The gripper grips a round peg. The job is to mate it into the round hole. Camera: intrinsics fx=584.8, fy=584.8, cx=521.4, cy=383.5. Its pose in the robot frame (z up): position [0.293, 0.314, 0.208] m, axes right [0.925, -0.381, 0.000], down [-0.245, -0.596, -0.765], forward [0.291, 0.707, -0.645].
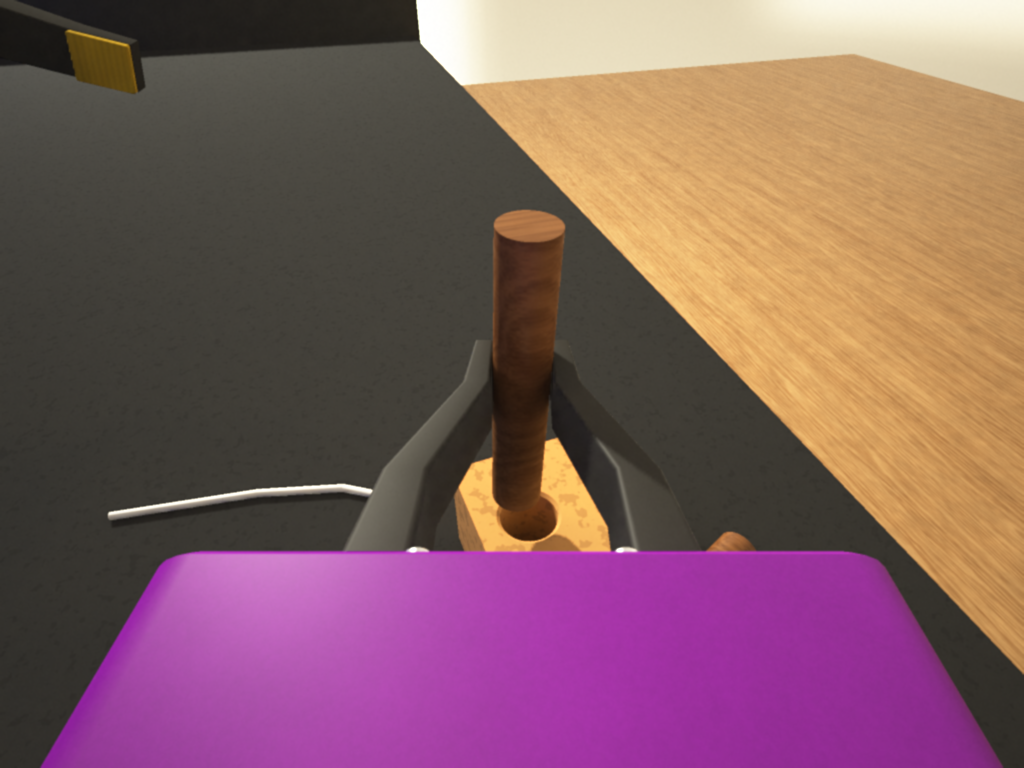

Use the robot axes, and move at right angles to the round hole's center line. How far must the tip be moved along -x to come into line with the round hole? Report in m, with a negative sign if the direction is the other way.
-0.0039
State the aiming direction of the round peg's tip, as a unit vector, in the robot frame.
[-0.03, 0.02, -1.00]
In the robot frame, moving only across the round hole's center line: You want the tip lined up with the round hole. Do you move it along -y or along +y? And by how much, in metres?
0.0017 m -y
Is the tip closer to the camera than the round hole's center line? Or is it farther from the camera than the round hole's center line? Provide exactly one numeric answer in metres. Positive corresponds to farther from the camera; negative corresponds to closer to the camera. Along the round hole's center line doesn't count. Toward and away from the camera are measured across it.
0.0001
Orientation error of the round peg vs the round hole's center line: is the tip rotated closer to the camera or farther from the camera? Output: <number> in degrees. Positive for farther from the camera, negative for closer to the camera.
1
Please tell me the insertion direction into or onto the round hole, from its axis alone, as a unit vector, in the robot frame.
[0.00, 0.00, -1.00]
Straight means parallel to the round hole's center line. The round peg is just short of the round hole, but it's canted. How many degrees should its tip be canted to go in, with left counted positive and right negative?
-2°
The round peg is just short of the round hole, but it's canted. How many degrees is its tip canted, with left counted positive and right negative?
+2°
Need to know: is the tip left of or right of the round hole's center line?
Left
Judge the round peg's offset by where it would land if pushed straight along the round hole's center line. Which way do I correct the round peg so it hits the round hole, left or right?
right
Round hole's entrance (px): (528, 514)
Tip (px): (516, 491)
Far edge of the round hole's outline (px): (528, 491)
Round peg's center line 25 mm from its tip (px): (518, 440)
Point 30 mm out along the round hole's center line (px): (529, 455)
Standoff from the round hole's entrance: 0.0123 m
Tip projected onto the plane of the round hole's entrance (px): (516, 514)
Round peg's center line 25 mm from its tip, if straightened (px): (515, 439)
